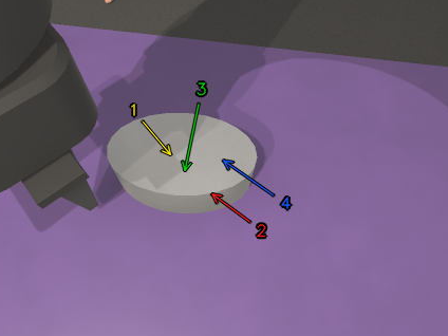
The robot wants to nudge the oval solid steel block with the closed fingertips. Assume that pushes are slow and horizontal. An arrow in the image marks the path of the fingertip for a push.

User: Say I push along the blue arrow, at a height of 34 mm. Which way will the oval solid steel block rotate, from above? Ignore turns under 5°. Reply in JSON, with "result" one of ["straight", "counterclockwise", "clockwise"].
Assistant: {"result": "counterclockwise"}
